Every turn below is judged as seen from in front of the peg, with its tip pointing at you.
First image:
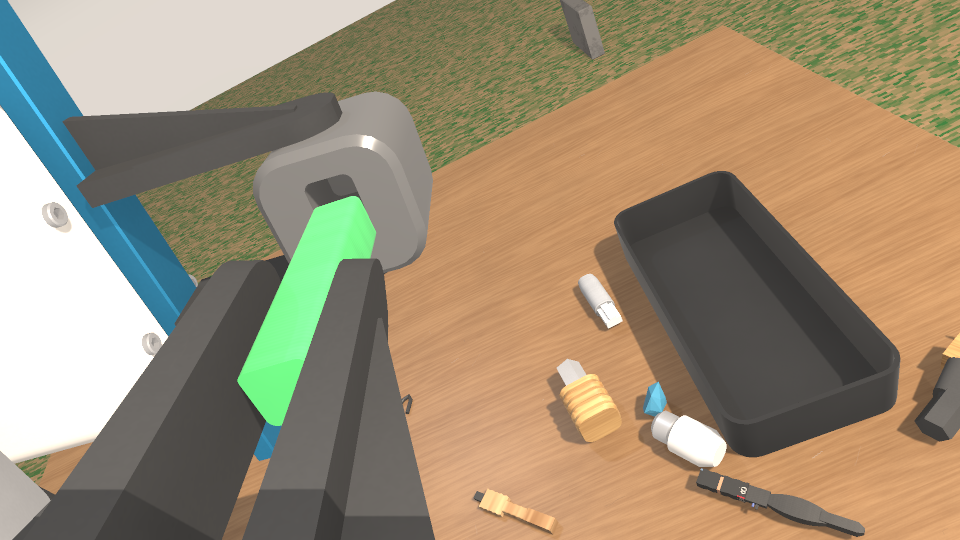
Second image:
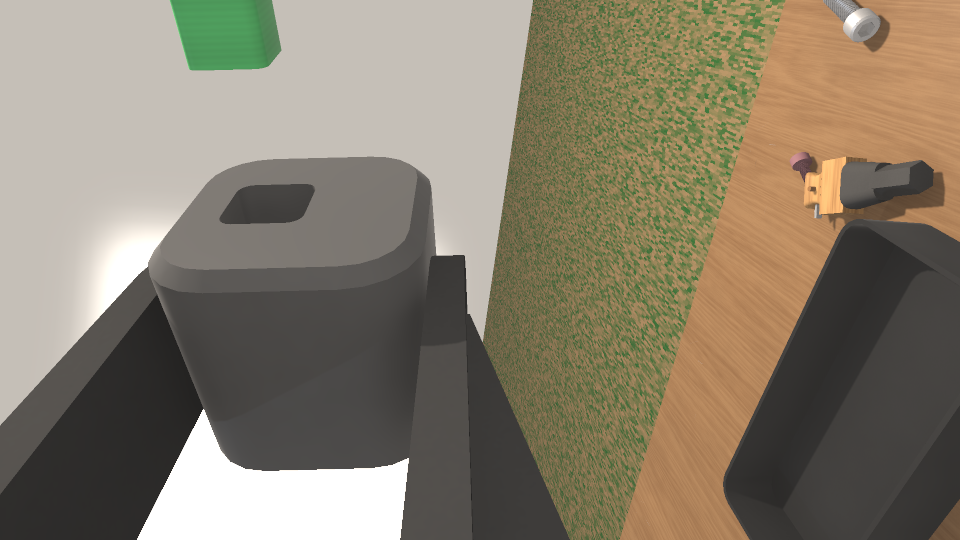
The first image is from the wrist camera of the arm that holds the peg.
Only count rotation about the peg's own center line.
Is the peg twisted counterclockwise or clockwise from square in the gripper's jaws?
Clockwise
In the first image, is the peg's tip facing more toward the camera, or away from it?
Away
